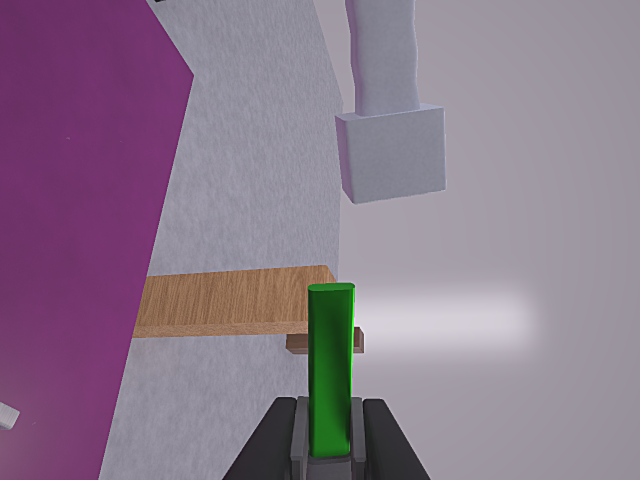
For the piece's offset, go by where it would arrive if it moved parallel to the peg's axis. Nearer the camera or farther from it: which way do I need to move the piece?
Nearer the camera.

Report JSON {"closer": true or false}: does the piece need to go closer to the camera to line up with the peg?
{"closer": true}

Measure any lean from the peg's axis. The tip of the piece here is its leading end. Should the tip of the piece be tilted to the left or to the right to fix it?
The tip should be tilted to the left.

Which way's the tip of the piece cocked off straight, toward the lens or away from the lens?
Away

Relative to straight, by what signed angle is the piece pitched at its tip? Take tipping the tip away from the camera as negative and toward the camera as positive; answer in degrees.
-2°

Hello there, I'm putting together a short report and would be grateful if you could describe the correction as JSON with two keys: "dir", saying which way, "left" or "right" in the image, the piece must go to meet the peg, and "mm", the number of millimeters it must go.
{"dir": "left", "mm": 11.2}

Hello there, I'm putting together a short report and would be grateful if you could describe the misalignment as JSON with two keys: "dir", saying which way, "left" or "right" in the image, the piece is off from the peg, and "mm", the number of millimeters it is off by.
{"dir": "right", "mm": 11.2}

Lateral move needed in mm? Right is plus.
-11.2 mm
